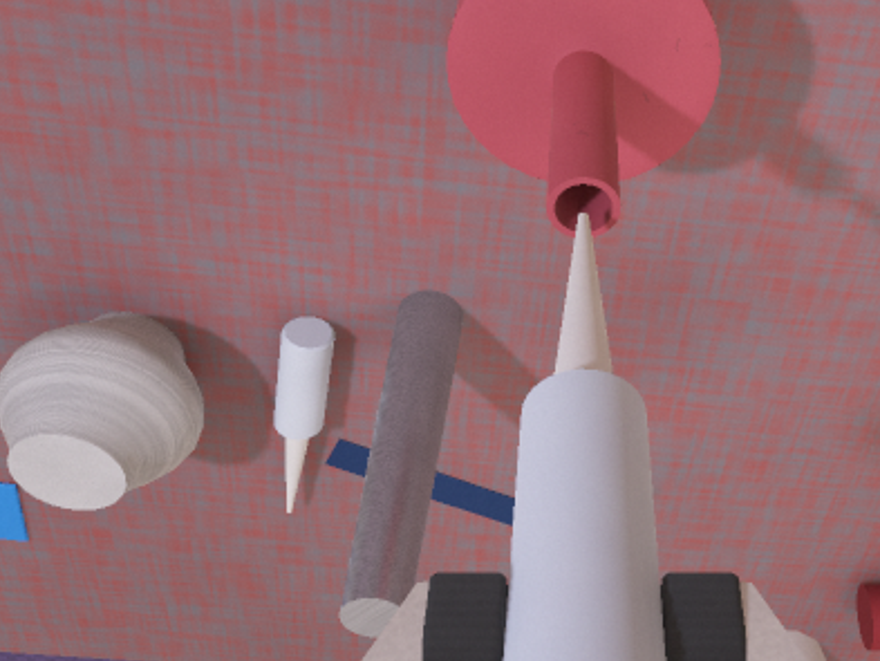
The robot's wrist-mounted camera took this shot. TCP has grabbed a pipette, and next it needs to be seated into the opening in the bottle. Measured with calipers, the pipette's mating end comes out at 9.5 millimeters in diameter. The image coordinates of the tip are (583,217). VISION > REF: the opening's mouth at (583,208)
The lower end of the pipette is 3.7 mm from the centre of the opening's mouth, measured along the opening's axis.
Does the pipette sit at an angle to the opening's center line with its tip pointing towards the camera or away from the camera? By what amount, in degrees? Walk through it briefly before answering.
If it were straight, the pipette would be seen about 35° from end-on
It's seen about 32° from end-on
Its back end leans 35 - 32 = 3° towards the camera, so its tip points away from the camera
=> 3° away
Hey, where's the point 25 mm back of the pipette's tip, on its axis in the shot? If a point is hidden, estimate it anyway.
(583,301)
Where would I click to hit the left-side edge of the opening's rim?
(554,208)
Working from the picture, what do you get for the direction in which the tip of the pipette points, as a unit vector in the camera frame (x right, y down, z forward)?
[0.00, -0.54, 0.84]
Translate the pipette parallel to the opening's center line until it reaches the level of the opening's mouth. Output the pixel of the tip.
(583,205)
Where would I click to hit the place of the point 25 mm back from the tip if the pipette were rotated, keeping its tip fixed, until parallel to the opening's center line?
(583,308)
